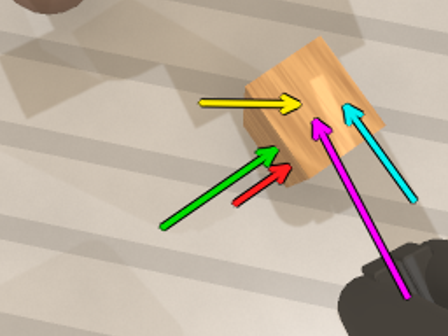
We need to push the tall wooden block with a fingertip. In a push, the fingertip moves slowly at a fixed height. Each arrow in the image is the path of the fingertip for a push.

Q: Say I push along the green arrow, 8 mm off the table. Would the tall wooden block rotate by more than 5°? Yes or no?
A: No
